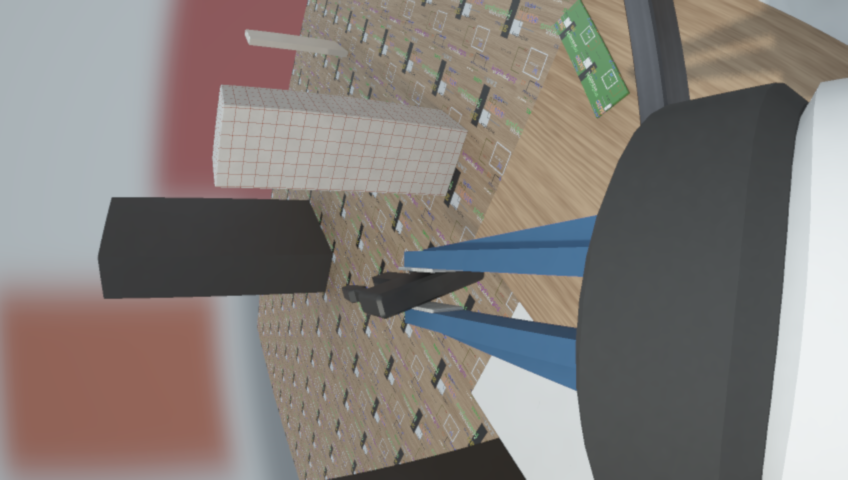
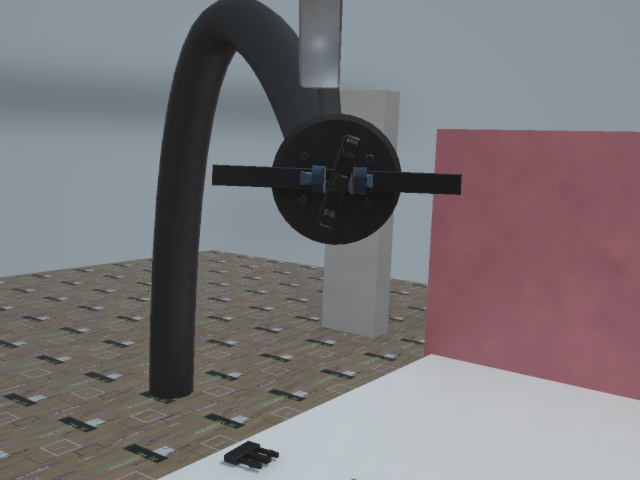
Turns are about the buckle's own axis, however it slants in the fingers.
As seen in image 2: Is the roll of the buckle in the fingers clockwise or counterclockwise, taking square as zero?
Clockwise
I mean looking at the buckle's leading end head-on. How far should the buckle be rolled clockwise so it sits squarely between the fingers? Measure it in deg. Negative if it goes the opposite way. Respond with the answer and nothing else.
-15.4
